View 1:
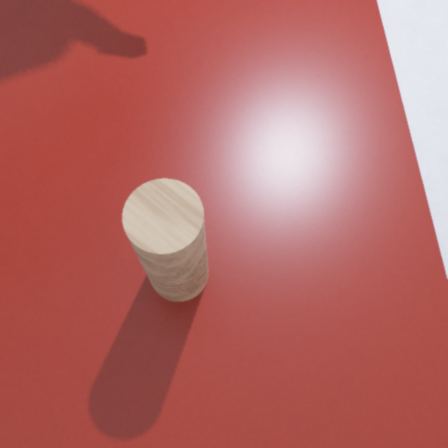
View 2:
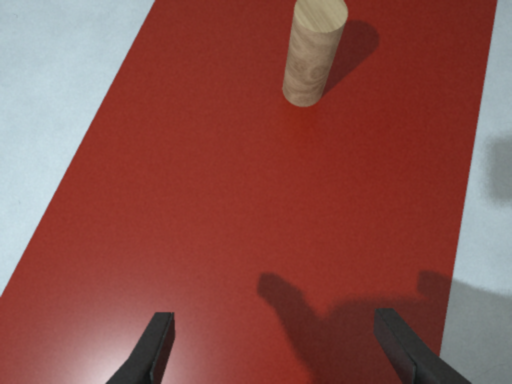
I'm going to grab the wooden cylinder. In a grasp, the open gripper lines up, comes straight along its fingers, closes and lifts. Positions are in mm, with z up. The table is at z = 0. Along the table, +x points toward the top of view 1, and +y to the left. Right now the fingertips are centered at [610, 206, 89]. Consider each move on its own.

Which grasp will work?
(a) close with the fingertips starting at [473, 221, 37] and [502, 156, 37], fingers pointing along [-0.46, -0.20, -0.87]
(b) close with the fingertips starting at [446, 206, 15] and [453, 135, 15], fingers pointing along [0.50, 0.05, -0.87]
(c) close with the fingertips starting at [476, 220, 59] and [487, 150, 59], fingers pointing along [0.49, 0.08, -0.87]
(b)

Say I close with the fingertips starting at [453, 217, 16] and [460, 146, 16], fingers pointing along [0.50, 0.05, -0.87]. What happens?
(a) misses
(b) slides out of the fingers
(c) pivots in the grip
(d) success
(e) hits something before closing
d

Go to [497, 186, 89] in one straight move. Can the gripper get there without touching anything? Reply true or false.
true

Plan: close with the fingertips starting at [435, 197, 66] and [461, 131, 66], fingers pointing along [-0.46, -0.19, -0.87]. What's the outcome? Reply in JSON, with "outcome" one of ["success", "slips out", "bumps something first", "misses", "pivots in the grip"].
{"outcome": "success"}

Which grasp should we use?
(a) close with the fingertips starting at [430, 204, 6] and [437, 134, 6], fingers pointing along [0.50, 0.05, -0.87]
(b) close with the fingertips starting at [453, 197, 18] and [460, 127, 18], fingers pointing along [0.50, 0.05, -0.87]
(b)

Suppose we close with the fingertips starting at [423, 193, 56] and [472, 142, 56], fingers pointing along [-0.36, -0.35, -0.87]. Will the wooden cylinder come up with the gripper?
Yes

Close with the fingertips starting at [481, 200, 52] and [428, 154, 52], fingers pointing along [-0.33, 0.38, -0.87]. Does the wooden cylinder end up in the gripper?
Yes.

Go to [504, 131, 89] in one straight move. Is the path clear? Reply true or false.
true
